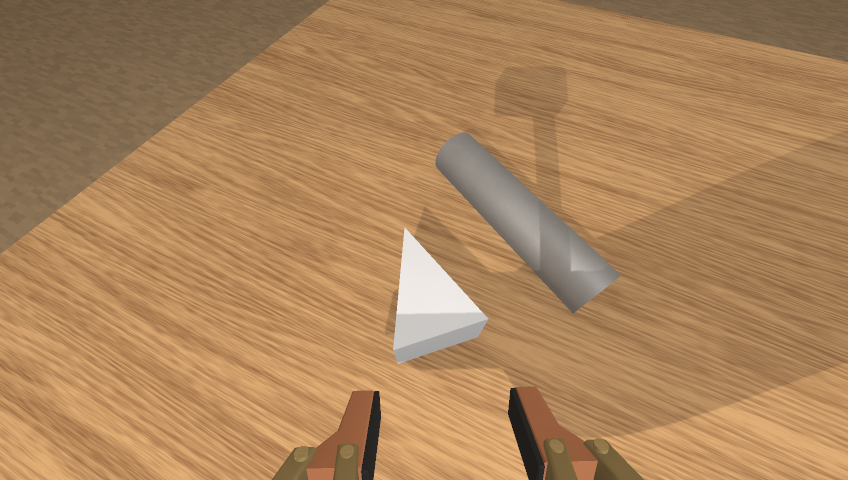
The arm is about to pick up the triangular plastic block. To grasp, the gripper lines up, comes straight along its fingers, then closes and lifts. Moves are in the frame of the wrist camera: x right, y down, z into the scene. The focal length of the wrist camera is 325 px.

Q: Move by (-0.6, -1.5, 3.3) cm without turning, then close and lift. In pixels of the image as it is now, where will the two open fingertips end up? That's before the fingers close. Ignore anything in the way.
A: (377, 343) and (480, 341)

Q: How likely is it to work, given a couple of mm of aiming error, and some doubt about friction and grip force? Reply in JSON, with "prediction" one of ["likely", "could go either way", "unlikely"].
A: {"prediction": "unlikely"}
